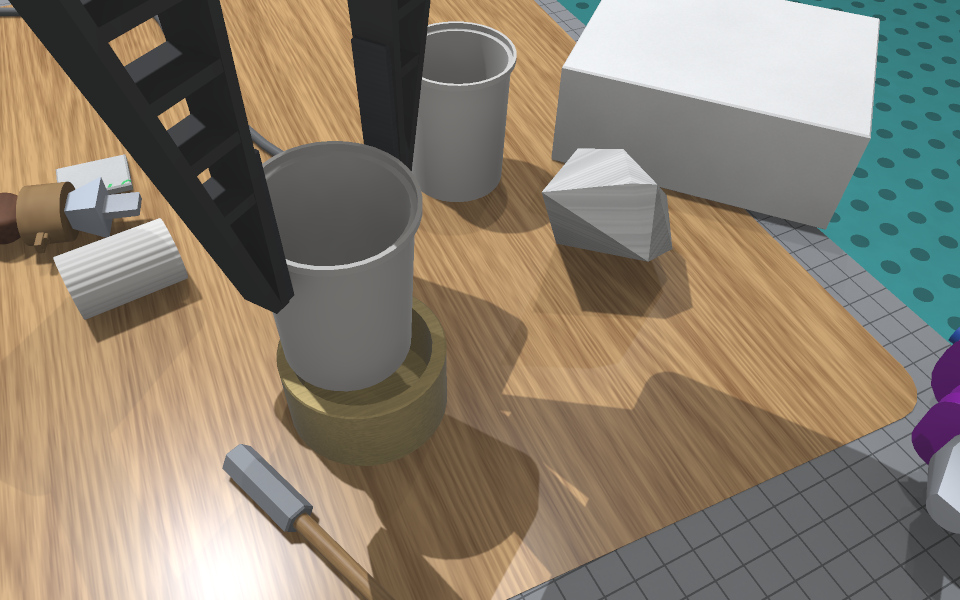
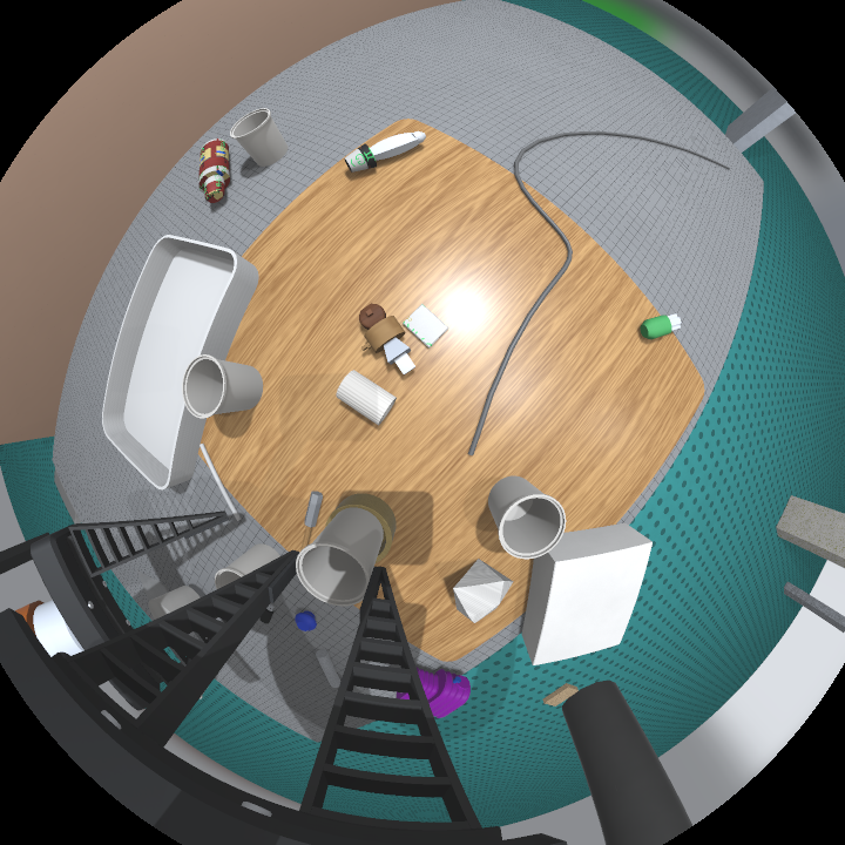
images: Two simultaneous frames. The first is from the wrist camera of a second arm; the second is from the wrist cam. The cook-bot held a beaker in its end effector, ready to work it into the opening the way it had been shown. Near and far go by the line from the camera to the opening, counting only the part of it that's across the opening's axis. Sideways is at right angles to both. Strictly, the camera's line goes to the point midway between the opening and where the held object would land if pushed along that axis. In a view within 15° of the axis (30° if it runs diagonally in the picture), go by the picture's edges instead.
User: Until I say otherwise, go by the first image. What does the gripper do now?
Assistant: Swing the beaker's rear end 3° away from the camera, pivoting on its leading end. Move the beaker 3 mm right and 3 mm toward the camera. Then push it straight in.
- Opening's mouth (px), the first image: (362, 346)
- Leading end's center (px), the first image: (347, 336)
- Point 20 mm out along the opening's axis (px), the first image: (354, 294)
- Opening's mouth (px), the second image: (357, 536)
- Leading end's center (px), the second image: (357, 531)
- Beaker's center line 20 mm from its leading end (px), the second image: (348, 547)
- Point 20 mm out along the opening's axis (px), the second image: (349, 551)
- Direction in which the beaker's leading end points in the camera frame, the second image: [0.07, -0.14, 0.99]
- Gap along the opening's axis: 1 mm
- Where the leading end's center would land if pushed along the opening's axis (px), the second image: (357, 530)
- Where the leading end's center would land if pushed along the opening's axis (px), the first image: (348, 339)
